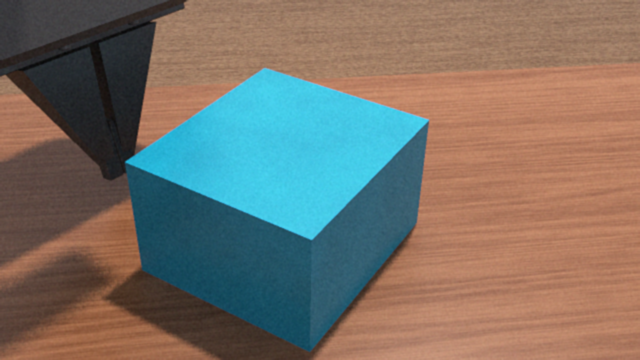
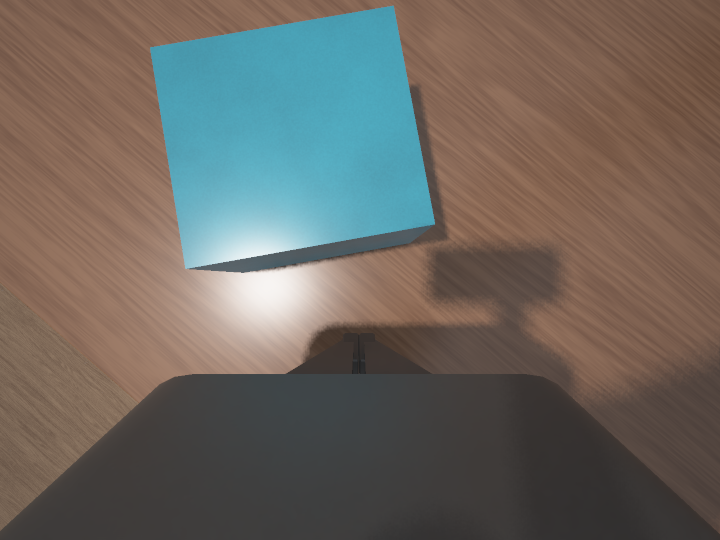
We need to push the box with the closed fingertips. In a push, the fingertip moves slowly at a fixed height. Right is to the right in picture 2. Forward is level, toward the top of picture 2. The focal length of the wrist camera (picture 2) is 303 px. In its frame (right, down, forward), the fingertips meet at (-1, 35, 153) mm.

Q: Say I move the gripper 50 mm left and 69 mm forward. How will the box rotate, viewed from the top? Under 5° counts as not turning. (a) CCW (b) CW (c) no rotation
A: b

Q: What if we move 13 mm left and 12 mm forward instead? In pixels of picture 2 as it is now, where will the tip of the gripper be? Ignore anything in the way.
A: (333, 315)
